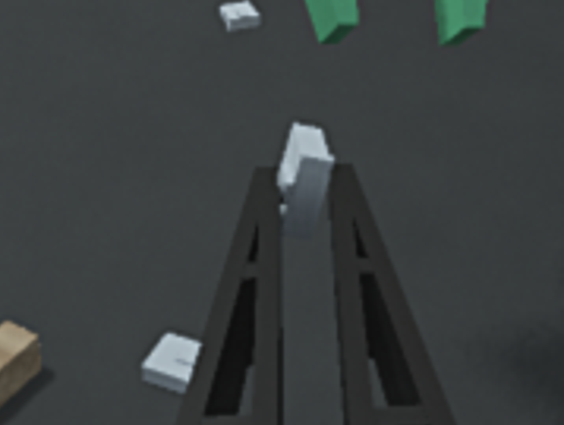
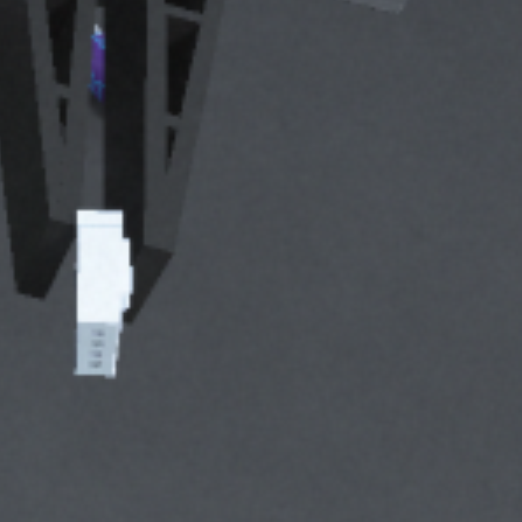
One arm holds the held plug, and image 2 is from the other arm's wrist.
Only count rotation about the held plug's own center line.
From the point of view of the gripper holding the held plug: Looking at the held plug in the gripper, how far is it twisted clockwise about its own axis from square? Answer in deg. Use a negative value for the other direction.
17

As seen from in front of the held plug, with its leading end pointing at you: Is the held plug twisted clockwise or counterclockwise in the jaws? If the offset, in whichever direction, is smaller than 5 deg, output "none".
Counterclockwise

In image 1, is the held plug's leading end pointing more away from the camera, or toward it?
Away
